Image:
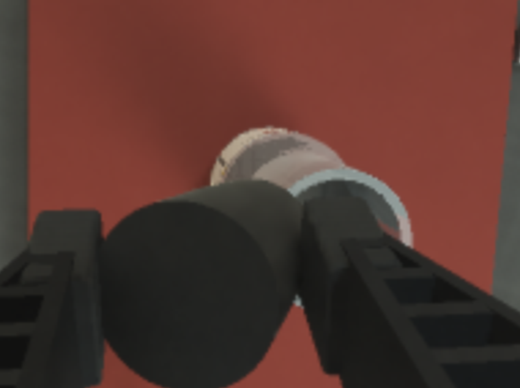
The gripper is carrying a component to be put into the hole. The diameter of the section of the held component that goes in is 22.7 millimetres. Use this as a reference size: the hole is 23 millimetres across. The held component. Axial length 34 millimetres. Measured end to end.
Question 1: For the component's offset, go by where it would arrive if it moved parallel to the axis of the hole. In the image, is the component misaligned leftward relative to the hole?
Yes
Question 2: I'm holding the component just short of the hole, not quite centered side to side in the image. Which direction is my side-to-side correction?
Rightward.
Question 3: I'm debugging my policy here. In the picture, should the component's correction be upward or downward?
Downward
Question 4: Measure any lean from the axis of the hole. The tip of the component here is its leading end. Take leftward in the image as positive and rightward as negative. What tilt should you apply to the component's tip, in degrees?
20.9°
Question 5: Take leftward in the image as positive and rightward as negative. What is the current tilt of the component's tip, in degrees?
-20.9°
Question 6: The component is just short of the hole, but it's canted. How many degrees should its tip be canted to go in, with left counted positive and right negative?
+20.9°
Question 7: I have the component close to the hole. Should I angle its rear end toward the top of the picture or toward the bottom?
Top
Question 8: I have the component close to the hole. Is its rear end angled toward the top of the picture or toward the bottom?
Bottom
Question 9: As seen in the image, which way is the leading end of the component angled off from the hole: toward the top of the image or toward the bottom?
top
